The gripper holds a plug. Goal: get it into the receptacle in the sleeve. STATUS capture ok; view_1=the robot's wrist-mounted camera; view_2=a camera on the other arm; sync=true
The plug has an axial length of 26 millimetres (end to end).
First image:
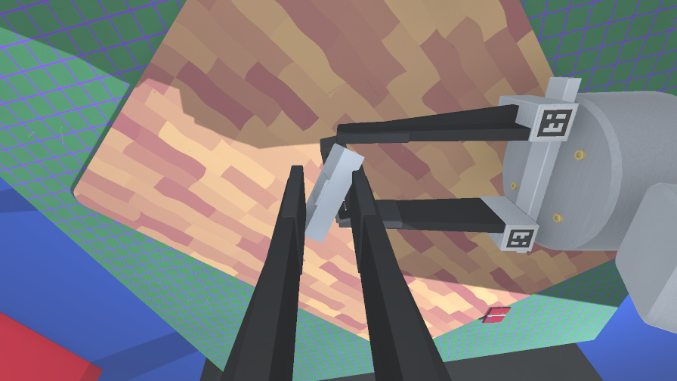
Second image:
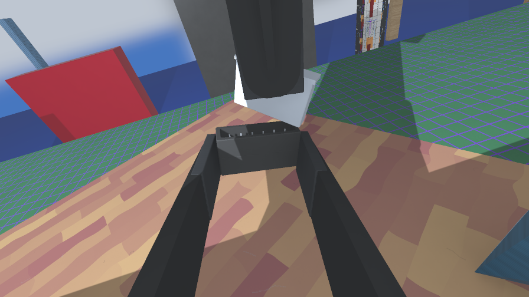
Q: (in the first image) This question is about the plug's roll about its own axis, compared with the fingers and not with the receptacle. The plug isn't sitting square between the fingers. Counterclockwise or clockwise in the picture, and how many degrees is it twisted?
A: Clockwise, 26.7°
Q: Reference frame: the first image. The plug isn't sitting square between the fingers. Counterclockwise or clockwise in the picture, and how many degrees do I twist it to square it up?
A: Counterclockwise, 26.7°
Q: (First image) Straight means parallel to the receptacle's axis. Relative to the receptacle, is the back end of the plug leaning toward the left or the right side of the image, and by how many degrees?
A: Toward the right side, 6.4 degrees
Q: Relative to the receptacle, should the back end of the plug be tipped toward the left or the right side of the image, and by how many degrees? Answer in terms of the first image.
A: Toward the left side, 6.4 degrees
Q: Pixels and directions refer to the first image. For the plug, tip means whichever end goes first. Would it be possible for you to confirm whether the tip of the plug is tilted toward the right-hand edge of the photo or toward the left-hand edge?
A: It is tilted toward the left-hand edge.
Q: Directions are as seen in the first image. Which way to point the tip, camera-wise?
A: Toward the camera.
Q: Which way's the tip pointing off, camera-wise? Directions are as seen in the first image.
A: Away from the camera.
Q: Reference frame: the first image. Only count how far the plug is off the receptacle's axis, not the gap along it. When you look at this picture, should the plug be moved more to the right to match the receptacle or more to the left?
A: right
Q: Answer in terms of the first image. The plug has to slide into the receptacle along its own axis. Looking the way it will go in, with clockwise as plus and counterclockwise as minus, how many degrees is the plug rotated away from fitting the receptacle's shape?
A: +37.5°
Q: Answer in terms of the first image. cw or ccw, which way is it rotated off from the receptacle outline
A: cw
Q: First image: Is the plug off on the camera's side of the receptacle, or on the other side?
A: the camera's side
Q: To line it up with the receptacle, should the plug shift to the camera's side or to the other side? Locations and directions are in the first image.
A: the other side
